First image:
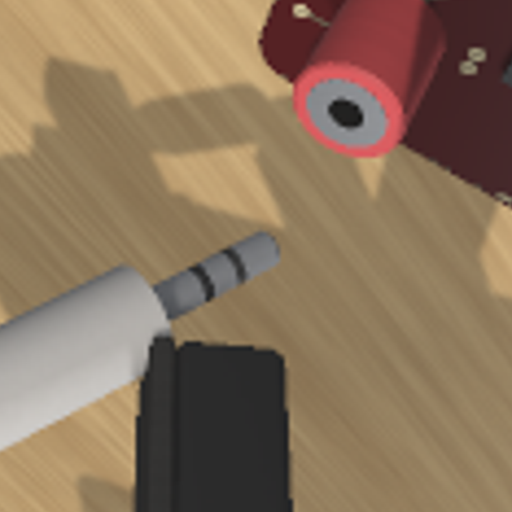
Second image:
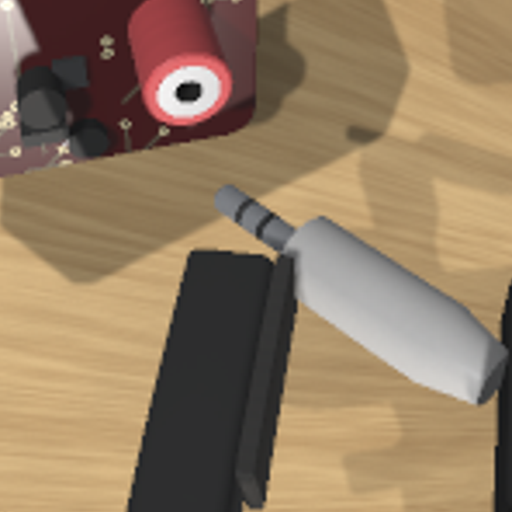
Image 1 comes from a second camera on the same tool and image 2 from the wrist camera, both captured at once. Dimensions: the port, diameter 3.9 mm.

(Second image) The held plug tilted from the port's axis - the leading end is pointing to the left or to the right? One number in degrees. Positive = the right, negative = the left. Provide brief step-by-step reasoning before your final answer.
Leading end at (222, 195)
30 mm back along its center line: (416, 328)
If it were straight, that would be at (296, 408)
The difference has a component of 142.0 px to the right
At about 9.7 px/mm, that's 142.0 / 9.7 = 14.6 mm
Its tail end leans asin(14.6 / 30) = 29° that way, so its leading end points to the left
=> -29
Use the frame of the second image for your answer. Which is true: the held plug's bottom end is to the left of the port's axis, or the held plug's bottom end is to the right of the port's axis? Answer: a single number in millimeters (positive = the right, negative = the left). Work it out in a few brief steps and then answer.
Leading end at (222, 195), port at (188, 92)
Gap along the axis ≈ 19.5 mm
Pushed straight in, it lands at (189, 91)
Its miss has a component of 0.3 px to the right
Scale that way ≈ 7.38 px/mm
Offset = 0.3 / 7.38 = 0.0 mm
=> 0.0
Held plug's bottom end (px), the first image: (272, 245)
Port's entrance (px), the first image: (346, 113)
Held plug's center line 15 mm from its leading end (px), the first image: (134, 318)
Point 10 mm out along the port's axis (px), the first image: (310, 177)
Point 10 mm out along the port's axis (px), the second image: (204, 142)
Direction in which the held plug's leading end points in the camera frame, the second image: [-0.79, -0.46, 0.40]
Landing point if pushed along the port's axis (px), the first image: (346, 113)
